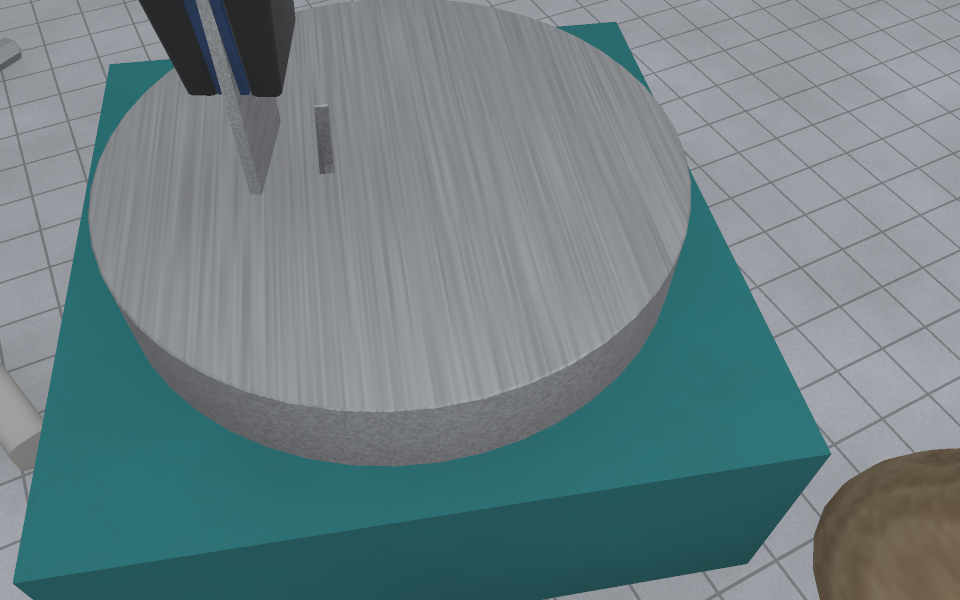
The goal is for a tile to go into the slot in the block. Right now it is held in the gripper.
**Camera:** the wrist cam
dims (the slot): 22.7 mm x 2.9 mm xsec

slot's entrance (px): (323, 137)
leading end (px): (266, 157)
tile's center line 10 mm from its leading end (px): (256, 117)
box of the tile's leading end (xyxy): [250, 121, 281, 195]
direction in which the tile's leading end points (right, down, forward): [-0.02, 0.62, 0.78]
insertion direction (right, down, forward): [-0.02, 0.62, 0.78]
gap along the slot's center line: 6.8 mm
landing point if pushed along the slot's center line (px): (272, 182)
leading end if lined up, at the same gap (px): (319, 112)

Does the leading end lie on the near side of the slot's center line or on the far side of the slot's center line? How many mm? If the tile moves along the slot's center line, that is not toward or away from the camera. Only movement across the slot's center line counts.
11.4 mm to the near side

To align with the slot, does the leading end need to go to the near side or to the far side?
far side

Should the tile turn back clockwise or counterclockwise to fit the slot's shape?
counterclockwise

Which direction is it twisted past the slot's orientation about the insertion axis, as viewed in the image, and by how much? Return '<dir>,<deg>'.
clockwise,10.5

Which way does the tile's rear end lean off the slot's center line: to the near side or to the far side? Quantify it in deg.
0.0°
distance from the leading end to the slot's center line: 16.8 mm
